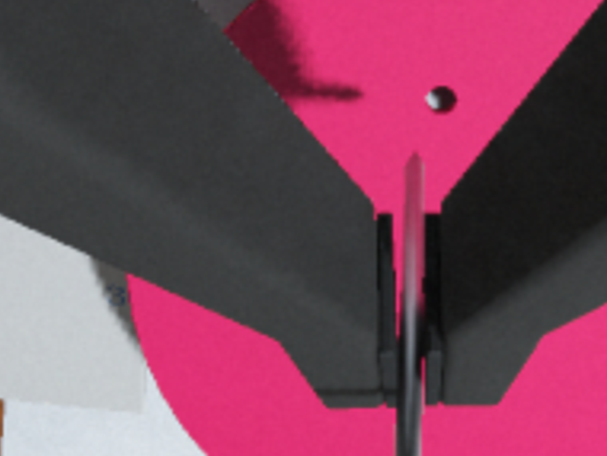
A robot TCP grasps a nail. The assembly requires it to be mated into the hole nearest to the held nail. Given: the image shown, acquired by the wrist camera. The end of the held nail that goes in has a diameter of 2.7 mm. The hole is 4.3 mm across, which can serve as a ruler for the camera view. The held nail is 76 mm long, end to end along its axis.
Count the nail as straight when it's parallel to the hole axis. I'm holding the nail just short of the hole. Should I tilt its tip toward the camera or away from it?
Away from the camera.
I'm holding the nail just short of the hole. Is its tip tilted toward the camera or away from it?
Toward the camera.
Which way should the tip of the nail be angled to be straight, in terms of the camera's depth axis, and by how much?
Away from the camera, 4°
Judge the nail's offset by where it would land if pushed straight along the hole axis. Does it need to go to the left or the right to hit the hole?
right
